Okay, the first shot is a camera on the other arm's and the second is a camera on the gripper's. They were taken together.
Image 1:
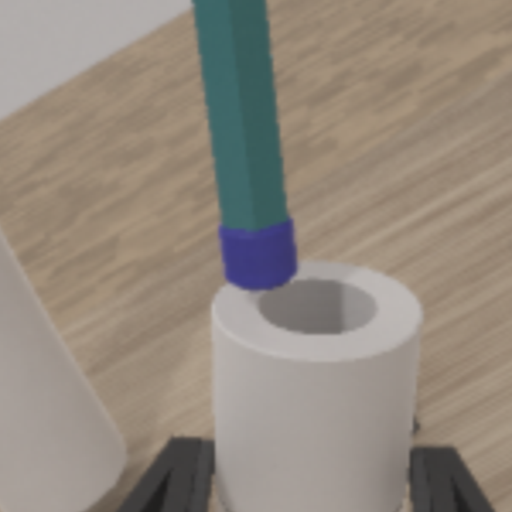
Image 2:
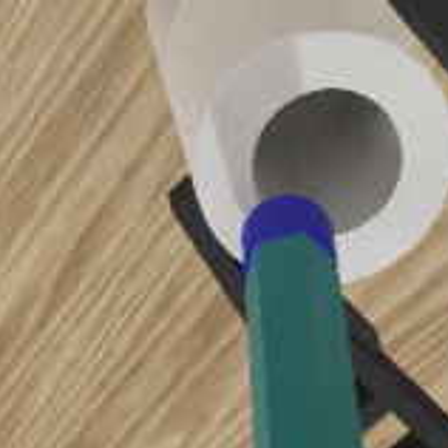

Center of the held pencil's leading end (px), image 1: (262, 278)
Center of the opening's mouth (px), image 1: (317, 305)
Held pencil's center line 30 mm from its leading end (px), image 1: (236, 55)
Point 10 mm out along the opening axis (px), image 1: (319, 240)
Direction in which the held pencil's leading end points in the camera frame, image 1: [0.09, 0.84, 0.54]
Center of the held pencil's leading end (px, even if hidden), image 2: (287, 233)
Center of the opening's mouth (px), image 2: (327, 164)
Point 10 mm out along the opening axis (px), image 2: (345, 203)
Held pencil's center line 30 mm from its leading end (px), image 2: (301, 383)
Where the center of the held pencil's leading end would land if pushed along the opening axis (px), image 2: (281, 216)
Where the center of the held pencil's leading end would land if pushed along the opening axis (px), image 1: (262, 306)

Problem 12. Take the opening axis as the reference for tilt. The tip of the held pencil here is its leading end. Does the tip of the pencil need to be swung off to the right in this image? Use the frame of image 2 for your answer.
No.

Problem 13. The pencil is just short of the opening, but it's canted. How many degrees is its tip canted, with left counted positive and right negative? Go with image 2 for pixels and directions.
-7.3°

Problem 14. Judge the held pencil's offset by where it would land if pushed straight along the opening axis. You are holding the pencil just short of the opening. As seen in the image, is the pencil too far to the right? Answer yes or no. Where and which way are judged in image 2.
No

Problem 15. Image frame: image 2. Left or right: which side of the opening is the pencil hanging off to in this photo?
left

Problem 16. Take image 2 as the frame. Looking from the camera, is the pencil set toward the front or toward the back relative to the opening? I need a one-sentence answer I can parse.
It is set toward the back.

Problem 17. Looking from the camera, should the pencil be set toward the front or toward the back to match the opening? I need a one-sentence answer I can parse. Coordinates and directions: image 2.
It should be set toward the front.
